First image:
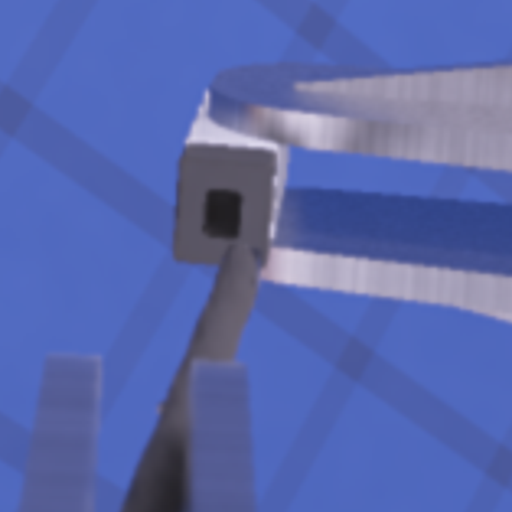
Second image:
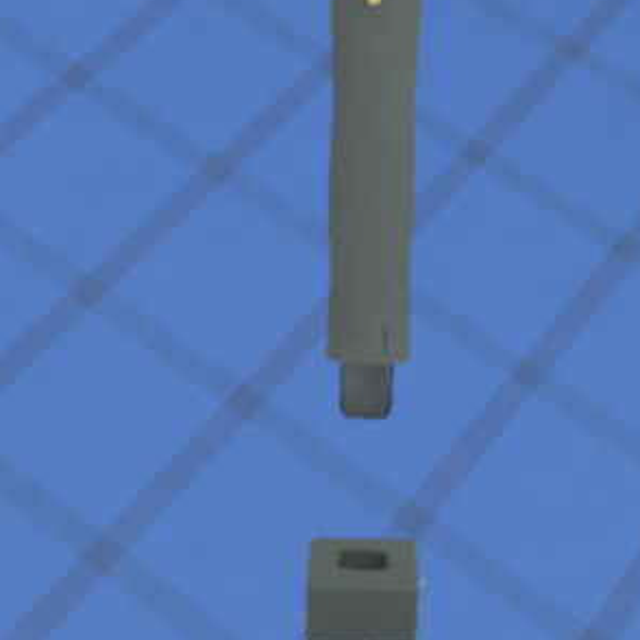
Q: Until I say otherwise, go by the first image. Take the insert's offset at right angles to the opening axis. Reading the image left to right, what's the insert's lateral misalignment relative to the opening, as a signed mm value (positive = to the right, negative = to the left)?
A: +2.9 mm
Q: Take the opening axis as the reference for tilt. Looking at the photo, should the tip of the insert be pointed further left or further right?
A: It should be pointed further left.
